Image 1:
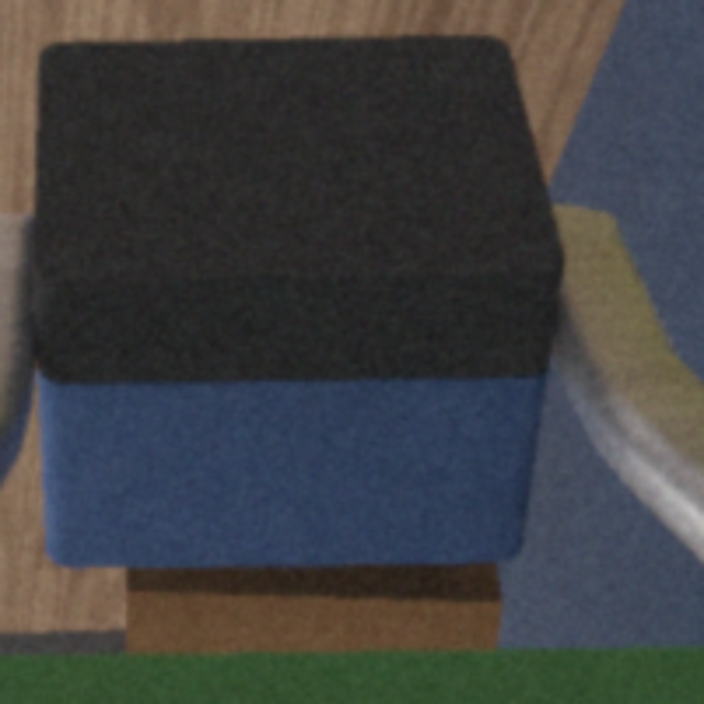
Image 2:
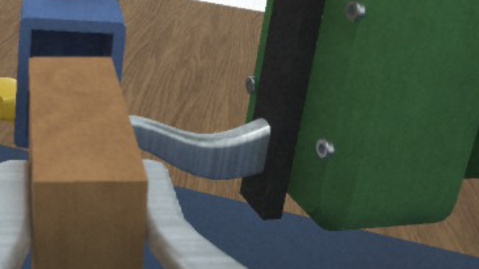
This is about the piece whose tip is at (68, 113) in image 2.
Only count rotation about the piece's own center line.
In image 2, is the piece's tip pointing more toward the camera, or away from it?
away
